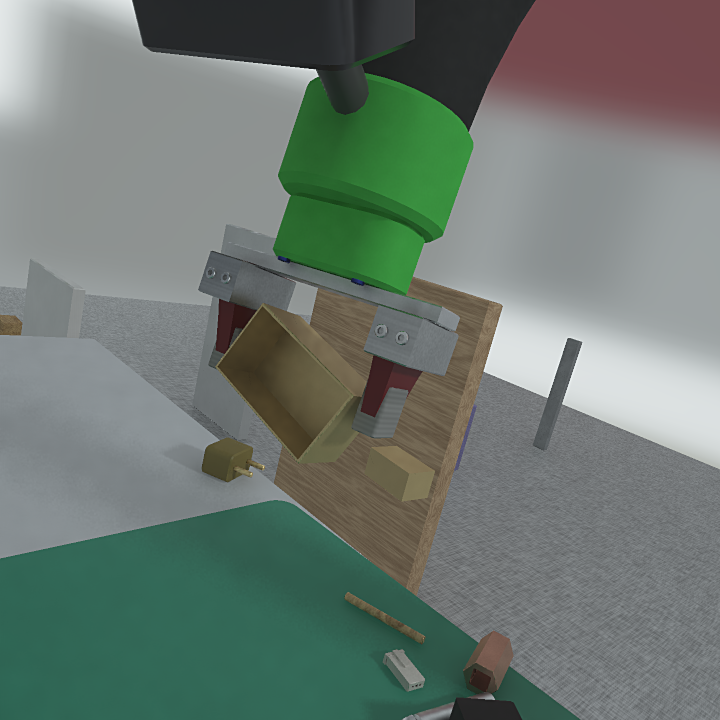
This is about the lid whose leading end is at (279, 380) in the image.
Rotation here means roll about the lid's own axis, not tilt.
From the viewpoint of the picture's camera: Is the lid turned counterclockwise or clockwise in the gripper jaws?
Clockwise
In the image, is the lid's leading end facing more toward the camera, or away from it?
Toward
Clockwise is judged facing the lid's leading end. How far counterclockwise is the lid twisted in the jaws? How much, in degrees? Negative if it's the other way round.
-22
